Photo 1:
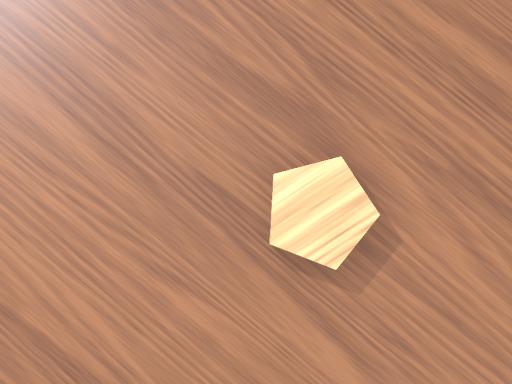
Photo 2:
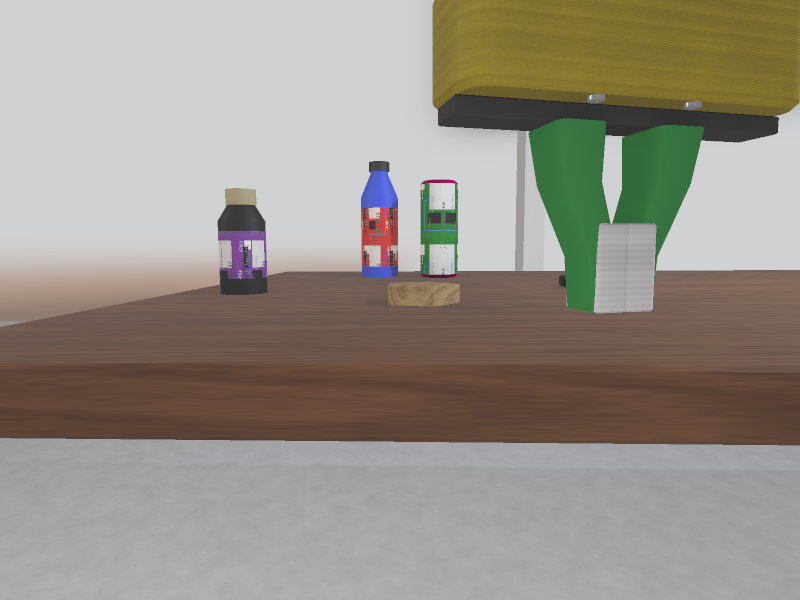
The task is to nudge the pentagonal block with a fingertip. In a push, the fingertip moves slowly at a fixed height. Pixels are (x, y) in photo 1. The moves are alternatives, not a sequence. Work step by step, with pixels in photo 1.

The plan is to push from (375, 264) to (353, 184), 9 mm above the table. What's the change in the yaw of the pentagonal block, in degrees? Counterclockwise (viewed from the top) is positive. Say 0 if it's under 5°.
Center of mass: (318, 212)
Looking along the push, its line passes 21 mm right of the center of mass.
Pushing on the right turns it counterclockwise.
Answer: 37

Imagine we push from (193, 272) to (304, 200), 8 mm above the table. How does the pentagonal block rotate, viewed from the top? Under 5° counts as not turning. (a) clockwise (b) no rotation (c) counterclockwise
Center of mass: (318, 212)
Looking along the push, its line passes 9 mm left of the center of mass.
Pushing on the left turns it clockwise.
Answer: a

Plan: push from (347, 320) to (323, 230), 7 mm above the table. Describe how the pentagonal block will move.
Center of mass: (318, 212)
The line of the push goes through the center of mass.
That leaves almost no lever to turn it.
Answer: It slides along with almost no turn.

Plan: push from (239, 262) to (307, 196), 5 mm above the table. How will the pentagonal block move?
Center of mass: (318, 212)
Looking along the push, its line passes 10 mm left of the center of mass.
Pushing on the left turns it clockwise.
Answer: It slides, and turns clockwise by about 20° (seen from above).

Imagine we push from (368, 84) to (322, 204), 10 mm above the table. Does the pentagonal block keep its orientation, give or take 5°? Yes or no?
Center of mass: (318, 212)
The line of the push goes through the center of mass.
That leaves almost no lever to turn it.
Answer: Yes

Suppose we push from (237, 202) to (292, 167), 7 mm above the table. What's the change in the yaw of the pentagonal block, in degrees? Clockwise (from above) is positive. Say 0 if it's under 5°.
Center of mass: (318, 212)
Looking along the push, its line passes 27 mm left of the center of mass.
Pushing on the left turns it clockwise.
Answer: 38
